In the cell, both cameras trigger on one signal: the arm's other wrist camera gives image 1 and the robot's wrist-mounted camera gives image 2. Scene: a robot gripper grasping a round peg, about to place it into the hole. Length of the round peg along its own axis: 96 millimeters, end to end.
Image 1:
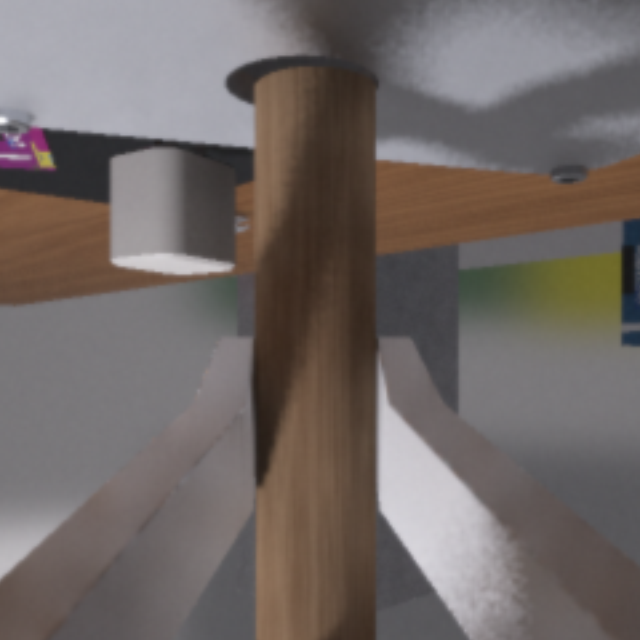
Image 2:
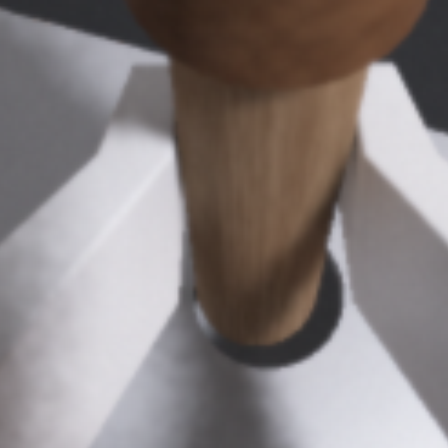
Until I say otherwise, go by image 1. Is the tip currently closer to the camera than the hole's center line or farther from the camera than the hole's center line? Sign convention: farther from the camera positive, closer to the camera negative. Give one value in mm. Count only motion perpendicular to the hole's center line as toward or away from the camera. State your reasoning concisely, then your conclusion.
Image 1: tip at (315, 90), hole at (302, 86)
Image 2: tip at (256, 285), hole at (269, 292)
Let g be the gap along the axis, d the offset away from image 1's camera, and s the offset to the right in image 1
s ≈ 1.8 mm
In image 1 it looks 0.5 mm out along the axis: 0.94 g + 0.34 d = 0.5
In image 2 it looks 0.8 mm out along the axis: 0.28 g + 0.95 d - 0.12 s = 0.8
Solving: g = 0.2 mm, d = 1.0 mm
Answer: 1.0
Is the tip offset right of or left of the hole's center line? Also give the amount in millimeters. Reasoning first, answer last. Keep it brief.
Tip at (315, 90), hole at (302, 86)
Gap along the axis ≈ 0.2 mm
Pushed straight in, it lands at (315, 88)
Its miss has a component of 12.9 px right
Scale that way ≈ 7.28 px/mm
Offset = 12.9 / 7.28 = 1.8 mm
Answer: right, 1.8 mm
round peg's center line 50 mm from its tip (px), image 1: (315, 451)
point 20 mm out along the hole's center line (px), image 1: (302, 232)
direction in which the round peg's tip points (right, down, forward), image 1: [0.00, -1.00, -0.01]
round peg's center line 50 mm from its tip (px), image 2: (264, 132)
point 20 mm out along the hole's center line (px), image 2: (273, 245)
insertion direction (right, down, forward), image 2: [-0.02, 0.43, 0.90]
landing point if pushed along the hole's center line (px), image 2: (256, 285)
